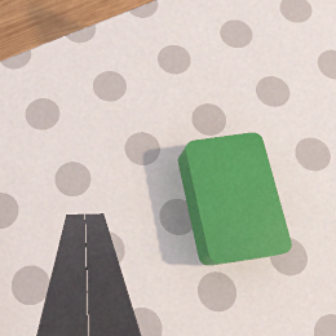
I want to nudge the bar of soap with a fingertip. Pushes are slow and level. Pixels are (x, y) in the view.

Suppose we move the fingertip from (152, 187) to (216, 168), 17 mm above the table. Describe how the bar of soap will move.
It slides, and turns clockwise by about 20° (seen from above).

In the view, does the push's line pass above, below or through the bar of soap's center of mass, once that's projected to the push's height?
Above it

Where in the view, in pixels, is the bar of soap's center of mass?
(230, 199)

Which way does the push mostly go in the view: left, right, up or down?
right
